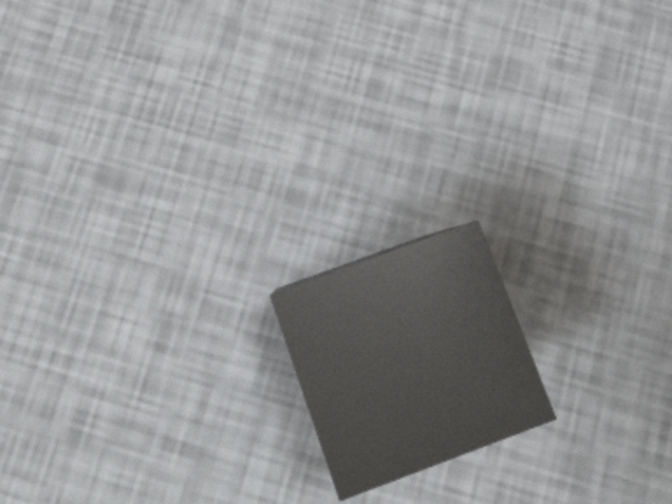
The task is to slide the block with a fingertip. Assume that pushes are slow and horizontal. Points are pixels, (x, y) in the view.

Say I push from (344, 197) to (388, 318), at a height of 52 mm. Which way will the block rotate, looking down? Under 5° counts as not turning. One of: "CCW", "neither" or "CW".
neither
